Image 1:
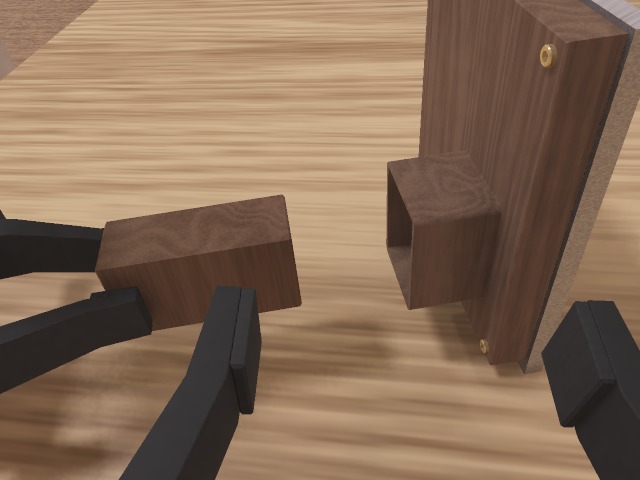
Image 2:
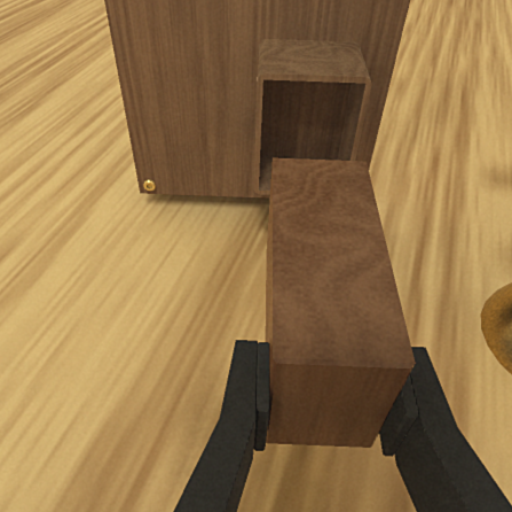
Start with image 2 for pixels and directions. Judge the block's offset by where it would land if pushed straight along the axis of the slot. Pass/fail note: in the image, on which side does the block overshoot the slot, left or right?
Left

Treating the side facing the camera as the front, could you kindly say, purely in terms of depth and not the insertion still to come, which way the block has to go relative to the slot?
Toward the back

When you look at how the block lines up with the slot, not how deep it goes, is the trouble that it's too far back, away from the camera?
No
